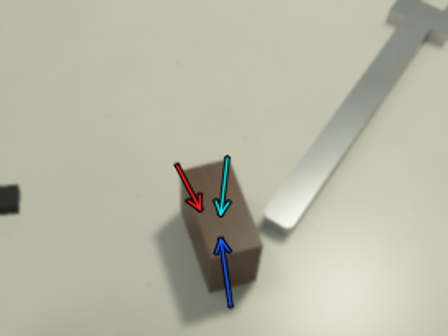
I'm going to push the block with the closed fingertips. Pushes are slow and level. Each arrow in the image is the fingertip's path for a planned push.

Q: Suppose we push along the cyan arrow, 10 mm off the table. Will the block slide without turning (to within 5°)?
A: Yes.
